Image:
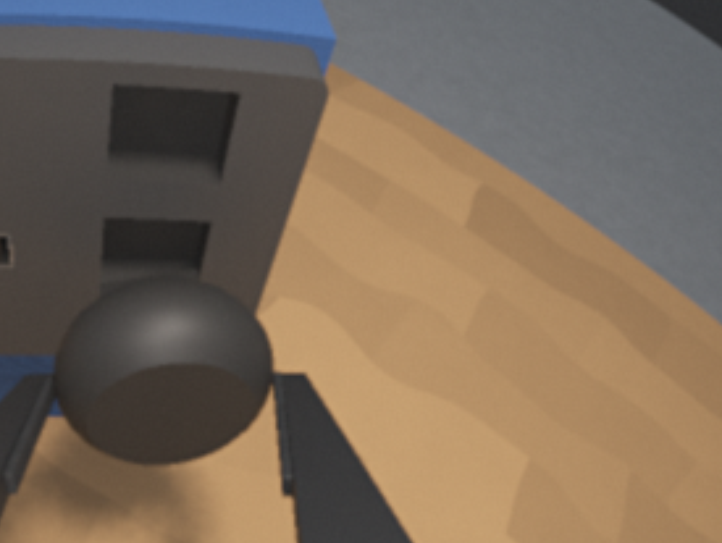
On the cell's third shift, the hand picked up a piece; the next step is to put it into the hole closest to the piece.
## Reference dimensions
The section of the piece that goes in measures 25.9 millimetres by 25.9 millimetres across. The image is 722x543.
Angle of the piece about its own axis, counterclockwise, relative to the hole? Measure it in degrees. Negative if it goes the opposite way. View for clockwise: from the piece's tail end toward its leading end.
11
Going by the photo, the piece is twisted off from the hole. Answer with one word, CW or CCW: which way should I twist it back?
CW
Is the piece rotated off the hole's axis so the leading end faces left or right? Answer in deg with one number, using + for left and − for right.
5
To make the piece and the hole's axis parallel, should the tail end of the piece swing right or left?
left
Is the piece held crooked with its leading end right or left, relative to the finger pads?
left
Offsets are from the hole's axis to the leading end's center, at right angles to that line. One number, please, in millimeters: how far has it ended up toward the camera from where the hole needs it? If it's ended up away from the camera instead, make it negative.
-5 mm
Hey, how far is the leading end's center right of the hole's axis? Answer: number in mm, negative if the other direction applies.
-1
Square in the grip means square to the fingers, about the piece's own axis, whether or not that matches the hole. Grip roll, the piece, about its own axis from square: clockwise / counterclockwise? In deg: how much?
counterclockwise, 1°
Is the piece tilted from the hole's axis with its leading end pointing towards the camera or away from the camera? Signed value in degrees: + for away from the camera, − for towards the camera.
7
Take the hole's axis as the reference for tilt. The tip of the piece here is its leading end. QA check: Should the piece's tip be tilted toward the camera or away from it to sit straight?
The tip should be tilted 7° toward the camera.
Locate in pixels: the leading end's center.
x=153, y=307
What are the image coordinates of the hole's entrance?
x=153, y=255
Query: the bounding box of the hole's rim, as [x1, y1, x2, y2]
[100, 217, 211, 288]
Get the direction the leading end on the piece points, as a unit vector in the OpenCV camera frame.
[-0.19, -0.75, 0.64]
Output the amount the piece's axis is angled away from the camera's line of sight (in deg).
46°
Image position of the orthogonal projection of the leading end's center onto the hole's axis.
x=154, y=295
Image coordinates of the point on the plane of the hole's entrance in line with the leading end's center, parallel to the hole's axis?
x=151, y=267
